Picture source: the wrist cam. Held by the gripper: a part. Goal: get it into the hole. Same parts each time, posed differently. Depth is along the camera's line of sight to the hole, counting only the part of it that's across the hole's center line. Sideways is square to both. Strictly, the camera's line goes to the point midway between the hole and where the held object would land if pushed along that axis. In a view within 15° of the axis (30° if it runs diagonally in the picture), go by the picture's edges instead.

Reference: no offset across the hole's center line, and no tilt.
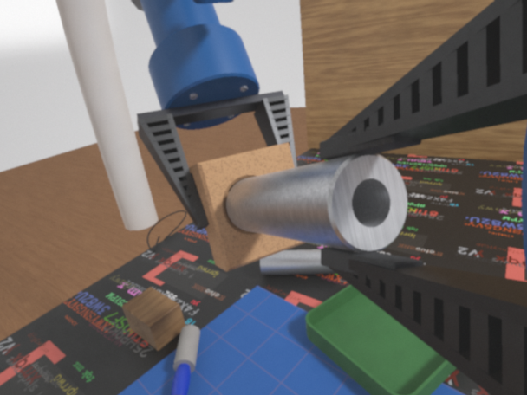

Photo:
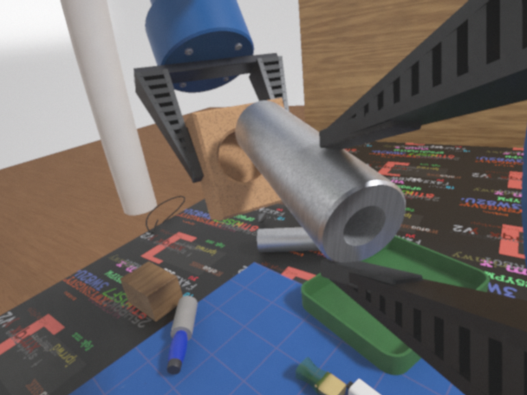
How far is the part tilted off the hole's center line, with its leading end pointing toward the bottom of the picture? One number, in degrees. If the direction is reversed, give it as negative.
-25.8
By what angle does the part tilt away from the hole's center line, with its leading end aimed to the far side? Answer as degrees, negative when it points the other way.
16.2
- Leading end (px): (262, 129)

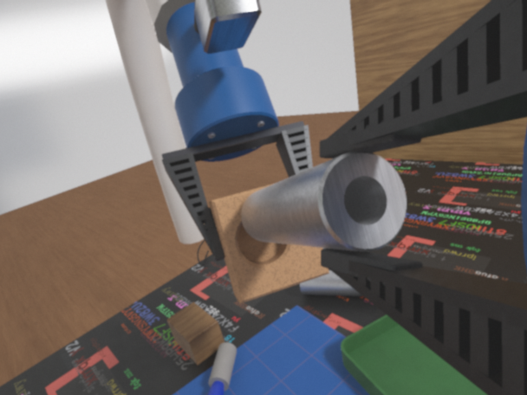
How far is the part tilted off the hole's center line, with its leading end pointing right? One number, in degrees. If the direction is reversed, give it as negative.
-4.2
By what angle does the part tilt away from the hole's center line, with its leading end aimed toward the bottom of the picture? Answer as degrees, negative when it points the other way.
3.2
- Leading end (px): (266, 215)

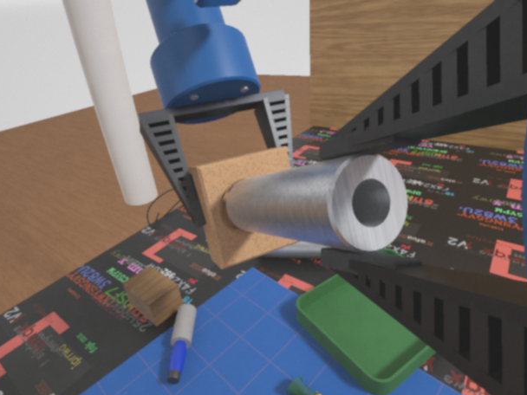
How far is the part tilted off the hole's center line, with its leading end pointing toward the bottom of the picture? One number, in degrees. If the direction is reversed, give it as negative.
5.7
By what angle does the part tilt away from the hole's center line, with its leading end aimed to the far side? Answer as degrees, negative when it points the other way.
1.5
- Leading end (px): (251, 204)

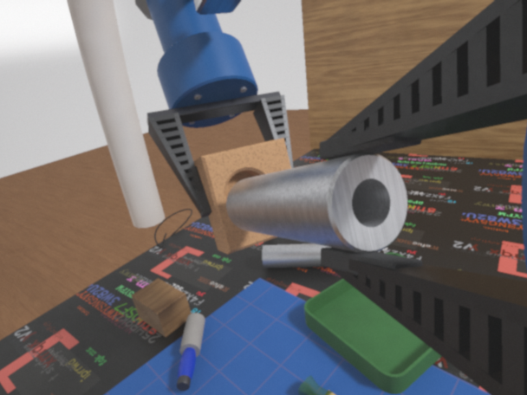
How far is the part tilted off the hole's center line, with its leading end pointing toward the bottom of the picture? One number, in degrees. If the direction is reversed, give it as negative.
-0.5
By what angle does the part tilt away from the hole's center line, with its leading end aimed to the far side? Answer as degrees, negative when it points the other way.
-1.0
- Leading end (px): (251, 204)

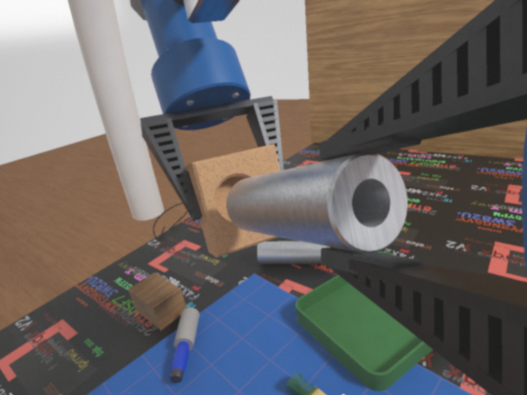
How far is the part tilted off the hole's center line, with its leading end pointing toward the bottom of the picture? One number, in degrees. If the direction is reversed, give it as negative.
1.7
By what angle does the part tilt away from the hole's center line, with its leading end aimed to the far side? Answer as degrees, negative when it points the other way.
-1.4
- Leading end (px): (251, 204)

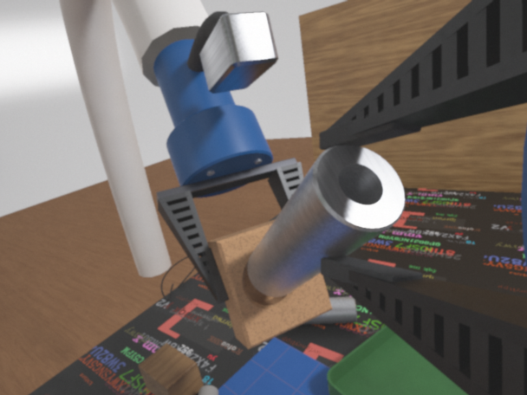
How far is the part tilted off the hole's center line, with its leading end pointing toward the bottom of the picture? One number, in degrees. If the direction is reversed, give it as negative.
18.0
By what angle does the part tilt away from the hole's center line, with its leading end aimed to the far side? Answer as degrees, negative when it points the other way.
12.1
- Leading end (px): (274, 269)

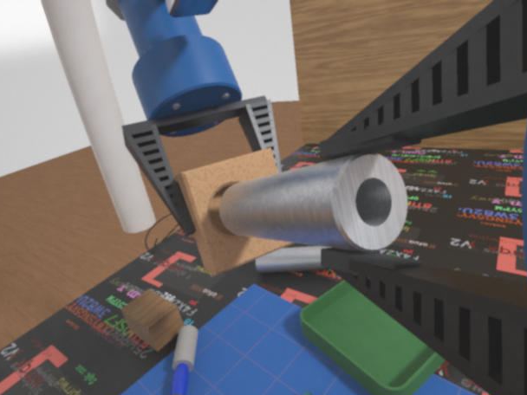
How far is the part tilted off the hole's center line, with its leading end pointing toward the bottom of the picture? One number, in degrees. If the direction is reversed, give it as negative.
1.8
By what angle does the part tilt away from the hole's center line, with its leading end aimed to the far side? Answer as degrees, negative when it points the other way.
-3.4
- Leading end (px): (244, 209)
